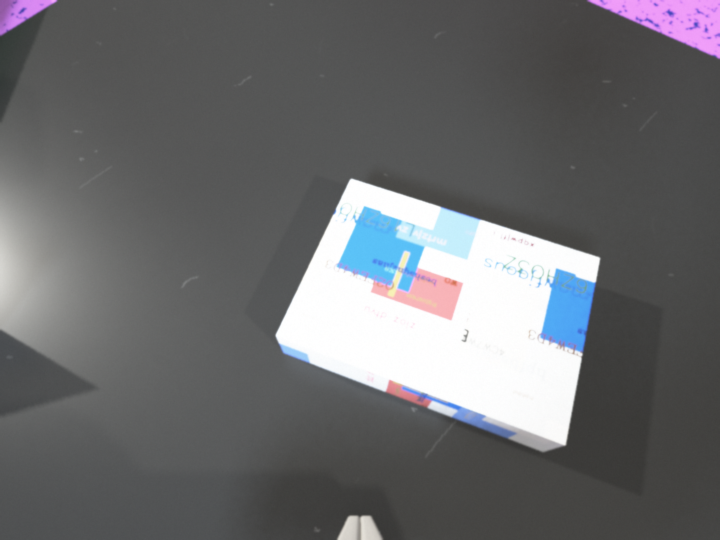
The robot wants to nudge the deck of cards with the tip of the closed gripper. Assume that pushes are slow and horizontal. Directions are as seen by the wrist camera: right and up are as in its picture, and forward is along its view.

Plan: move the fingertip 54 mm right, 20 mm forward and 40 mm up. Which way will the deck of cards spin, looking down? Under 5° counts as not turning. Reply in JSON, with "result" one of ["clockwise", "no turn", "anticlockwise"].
{"result": "anticlockwise"}
